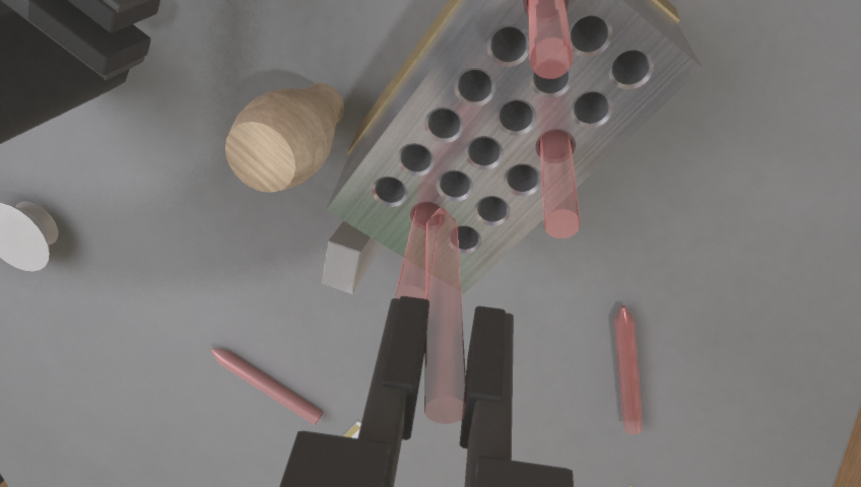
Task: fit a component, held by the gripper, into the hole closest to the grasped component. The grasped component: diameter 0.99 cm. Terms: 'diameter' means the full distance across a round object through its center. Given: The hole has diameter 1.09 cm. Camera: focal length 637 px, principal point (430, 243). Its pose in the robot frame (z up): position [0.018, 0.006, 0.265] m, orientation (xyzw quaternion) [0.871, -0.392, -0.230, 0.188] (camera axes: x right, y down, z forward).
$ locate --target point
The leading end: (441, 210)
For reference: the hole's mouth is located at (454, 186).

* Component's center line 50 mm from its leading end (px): (443, 317)
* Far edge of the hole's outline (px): (452, 198)
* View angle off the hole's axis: 33 degrees
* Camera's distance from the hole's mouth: 22.5 cm
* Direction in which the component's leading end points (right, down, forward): [0.00, -0.61, 0.79]
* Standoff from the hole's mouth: 17.7 mm
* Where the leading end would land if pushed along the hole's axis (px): (446, 182)
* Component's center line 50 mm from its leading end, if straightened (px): (422, 316)
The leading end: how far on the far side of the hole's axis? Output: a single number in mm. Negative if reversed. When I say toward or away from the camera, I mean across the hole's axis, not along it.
-1.1
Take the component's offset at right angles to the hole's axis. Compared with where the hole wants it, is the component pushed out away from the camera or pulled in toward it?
Pulled in
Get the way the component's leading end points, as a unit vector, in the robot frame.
[-0.07, 0.26, -0.96]
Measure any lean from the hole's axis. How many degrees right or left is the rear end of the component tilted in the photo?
7° right.
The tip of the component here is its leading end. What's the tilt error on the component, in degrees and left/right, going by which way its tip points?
7° left
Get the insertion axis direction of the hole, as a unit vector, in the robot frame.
[0.00, 0.17, -0.99]
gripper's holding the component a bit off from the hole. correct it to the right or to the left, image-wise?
to the right
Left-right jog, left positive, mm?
-3.1 mm
